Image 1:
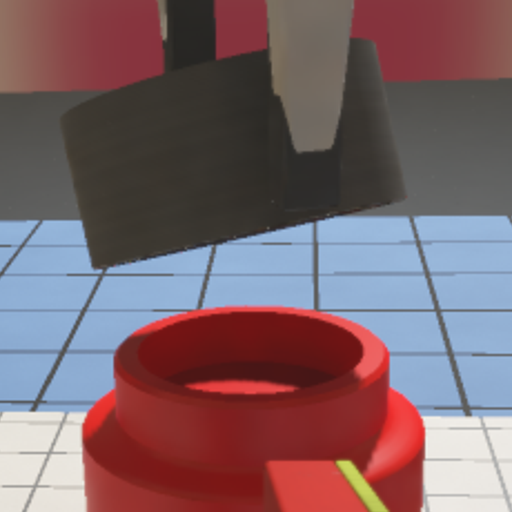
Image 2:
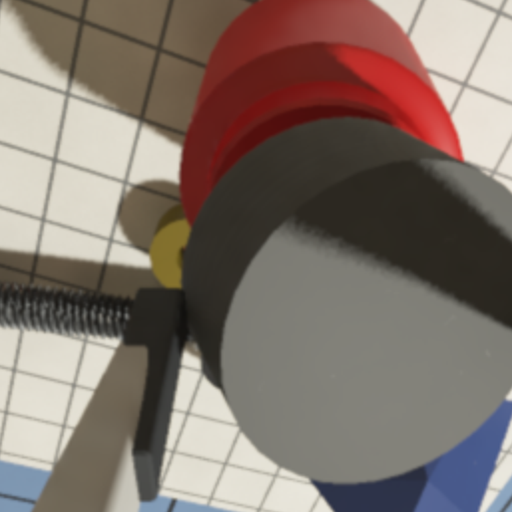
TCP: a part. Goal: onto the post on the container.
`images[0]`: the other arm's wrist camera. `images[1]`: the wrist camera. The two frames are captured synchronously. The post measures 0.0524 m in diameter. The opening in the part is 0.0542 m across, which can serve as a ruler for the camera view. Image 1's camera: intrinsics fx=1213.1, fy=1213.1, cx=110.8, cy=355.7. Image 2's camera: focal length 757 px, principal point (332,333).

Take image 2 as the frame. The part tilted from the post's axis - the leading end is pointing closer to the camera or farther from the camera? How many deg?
Farther, 4 degrees

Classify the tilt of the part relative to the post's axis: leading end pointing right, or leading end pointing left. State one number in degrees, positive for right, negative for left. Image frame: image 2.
-20

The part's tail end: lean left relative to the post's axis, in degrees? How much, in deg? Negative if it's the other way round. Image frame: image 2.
-20
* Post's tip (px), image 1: (249,348)
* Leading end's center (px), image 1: (247,235)
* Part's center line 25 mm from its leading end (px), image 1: (218,102)
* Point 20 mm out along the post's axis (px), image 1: (248,248)
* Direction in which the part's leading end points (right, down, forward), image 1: [0.22, 0.97, 0.06]
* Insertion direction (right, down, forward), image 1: [0.05, 0.93, 0.36]
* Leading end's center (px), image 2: (332,271)
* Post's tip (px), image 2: (325,219)
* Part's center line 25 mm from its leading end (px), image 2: (389,328)
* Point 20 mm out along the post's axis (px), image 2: (330,265)
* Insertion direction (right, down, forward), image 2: [-0.05, -0.58, 0.82]
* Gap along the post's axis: 22 mm
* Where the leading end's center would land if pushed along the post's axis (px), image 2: (326,219)
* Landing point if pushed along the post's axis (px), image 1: (248,348)
